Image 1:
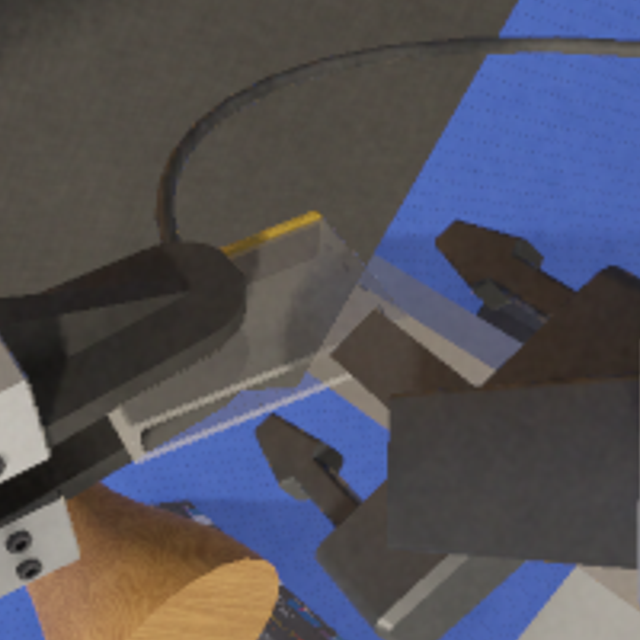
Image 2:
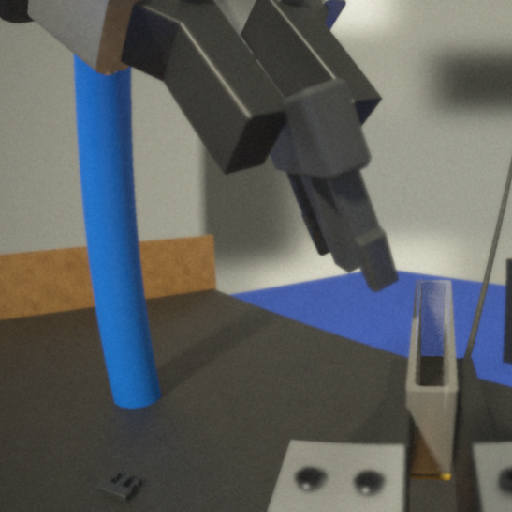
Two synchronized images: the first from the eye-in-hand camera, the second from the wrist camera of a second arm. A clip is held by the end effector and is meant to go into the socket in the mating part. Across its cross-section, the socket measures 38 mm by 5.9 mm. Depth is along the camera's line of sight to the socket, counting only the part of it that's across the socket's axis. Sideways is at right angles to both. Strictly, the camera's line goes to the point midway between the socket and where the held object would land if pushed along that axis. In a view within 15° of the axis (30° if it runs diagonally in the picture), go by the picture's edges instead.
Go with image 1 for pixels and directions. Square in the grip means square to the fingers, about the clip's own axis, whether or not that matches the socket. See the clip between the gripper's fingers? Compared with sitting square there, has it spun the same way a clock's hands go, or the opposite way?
It has spun the same way as a clock's hands, by 25°.
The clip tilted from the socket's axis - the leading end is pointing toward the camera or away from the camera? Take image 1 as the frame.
away
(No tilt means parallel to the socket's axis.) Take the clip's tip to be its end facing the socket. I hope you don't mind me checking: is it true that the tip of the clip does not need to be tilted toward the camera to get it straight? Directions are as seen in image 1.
No
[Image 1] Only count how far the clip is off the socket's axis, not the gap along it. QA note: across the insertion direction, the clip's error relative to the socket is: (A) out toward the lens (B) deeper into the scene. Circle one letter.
A
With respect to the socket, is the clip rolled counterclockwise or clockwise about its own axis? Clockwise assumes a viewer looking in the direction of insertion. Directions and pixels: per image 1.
counterclockwise
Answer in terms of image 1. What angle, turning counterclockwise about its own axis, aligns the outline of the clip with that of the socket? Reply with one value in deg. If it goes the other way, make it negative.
-34
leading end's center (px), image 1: (362, 340)
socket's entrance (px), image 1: (269, 391)
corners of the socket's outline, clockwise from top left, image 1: (139, 429), (399, 325), (395, 354), (143, 455)
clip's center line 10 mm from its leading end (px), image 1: (407, 378)
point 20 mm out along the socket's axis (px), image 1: (344, 498)
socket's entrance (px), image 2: (432, 325)
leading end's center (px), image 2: (352, 264)
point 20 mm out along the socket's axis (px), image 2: (434, 234)
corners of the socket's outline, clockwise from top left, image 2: (421, 282), (445, 282), (449, 386), (414, 386)
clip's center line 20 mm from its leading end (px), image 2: (318, 175)
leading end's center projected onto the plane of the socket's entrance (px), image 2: (355, 307)
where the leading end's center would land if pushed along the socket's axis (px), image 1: (319, 286)
